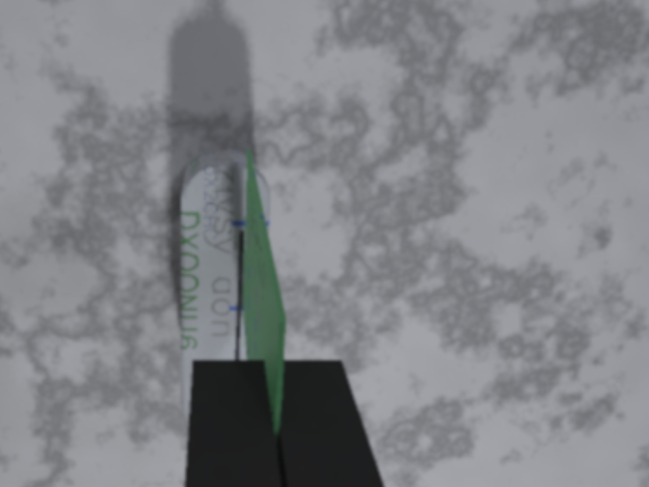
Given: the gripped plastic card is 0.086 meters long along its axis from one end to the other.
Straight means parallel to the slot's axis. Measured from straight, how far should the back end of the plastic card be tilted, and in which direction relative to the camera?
8°, toward the camera
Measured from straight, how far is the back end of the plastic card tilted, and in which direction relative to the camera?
8°, away from the camera
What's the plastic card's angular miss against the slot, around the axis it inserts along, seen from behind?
2 degrees counterclockwise
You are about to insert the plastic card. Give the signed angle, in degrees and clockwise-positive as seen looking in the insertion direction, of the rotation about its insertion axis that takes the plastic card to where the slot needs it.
+2°
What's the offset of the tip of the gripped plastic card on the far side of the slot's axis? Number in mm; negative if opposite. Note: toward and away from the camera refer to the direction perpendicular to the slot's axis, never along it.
-25.0
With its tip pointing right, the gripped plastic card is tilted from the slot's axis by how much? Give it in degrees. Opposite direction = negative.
4
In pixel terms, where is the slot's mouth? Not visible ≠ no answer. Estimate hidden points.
(238, 312)
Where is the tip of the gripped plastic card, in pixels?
(246, 238)
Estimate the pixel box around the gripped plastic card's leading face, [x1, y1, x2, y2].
[243, 154, 250, 312]
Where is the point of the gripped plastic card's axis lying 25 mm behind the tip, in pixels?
(251, 278)
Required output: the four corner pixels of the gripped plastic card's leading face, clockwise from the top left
(247, 154), (250, 154), (245, 312), (243, 312)
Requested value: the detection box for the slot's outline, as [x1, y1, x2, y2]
[233, 232, 244, 386]
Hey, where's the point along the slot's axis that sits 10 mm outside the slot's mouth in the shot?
(241, 326)
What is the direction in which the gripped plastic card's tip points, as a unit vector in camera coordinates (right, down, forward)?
[0.00, -0.43, 0.90]
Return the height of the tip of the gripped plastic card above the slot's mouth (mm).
5.2
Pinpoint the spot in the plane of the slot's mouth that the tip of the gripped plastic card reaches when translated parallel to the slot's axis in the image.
(244, 234)
